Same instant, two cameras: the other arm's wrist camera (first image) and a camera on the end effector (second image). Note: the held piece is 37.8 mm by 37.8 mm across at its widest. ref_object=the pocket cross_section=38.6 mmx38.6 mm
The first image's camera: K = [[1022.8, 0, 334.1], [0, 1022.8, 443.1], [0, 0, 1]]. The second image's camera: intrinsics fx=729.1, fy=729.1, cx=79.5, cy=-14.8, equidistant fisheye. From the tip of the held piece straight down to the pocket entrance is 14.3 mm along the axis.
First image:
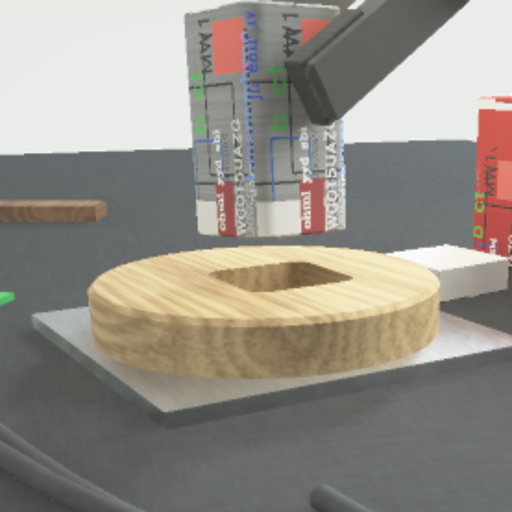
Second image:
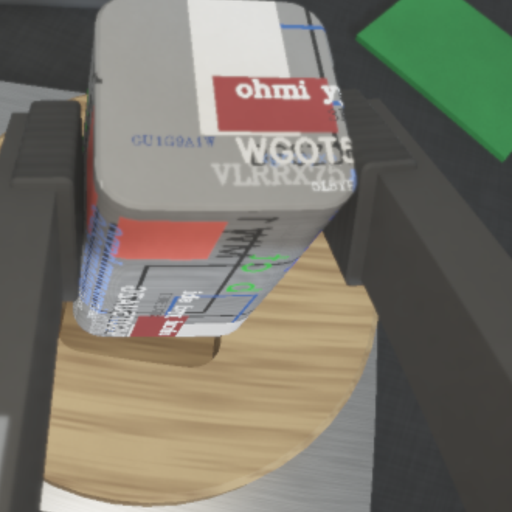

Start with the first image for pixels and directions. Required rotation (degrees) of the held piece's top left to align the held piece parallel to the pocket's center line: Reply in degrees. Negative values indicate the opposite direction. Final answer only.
-1
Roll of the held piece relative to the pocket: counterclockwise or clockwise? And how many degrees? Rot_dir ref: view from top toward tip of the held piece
Counterclockwise, 10°
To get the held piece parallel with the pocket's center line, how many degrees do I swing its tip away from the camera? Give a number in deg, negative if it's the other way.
5
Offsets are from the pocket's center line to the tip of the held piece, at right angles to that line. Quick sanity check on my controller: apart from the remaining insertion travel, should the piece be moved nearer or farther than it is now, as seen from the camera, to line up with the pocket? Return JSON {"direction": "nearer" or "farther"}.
{"direction": "nearer"}
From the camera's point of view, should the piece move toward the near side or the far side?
Toward the near side.
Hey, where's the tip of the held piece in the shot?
[272, 232]
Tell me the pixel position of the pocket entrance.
[280, 275]
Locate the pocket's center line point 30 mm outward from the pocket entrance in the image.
[277, 182]
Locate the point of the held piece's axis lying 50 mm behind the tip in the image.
[264, 68]
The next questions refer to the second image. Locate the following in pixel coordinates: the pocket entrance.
[146, 284]
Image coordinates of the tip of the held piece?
[158, 257]
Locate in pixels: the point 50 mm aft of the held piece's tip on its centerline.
[202, 148]
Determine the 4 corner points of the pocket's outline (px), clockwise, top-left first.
[81, 204], [232, 224], [217, 370], [50, 346]
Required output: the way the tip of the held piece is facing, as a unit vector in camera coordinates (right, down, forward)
[-0.06, 0.67, 0.74]
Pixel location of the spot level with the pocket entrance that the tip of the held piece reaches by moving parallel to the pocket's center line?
[154, 280]
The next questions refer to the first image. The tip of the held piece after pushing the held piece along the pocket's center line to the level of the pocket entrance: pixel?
[273, 275]
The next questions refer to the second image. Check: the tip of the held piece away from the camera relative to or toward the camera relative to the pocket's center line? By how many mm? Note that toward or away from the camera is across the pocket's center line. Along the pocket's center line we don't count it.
Away, 1.6 mm
